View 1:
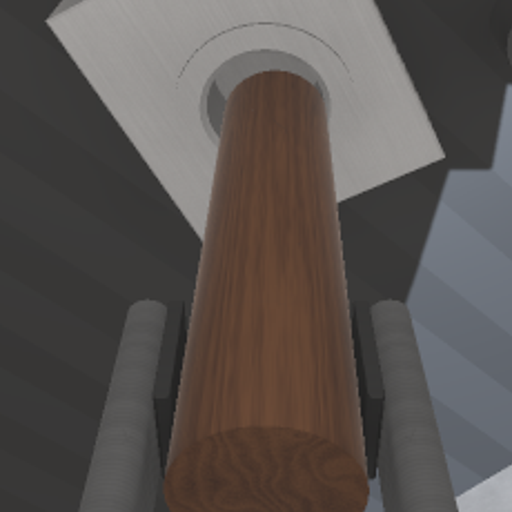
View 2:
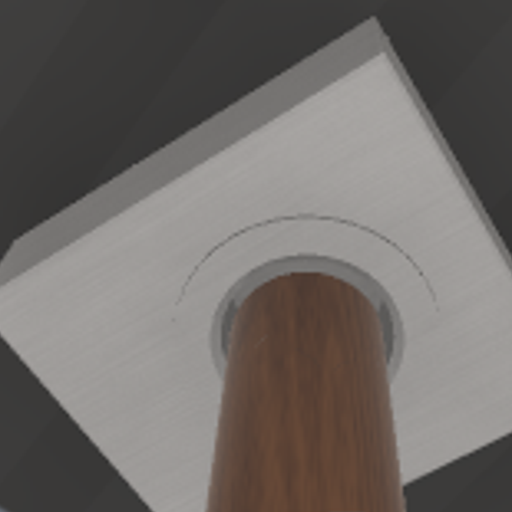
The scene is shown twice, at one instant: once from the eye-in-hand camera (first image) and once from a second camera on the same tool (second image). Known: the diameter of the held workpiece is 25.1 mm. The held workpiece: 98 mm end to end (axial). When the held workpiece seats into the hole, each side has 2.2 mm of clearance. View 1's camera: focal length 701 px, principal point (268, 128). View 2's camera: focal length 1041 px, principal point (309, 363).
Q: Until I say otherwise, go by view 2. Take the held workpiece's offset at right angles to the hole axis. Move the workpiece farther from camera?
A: Yes
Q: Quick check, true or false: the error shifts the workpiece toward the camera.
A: True
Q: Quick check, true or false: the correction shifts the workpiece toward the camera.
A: False
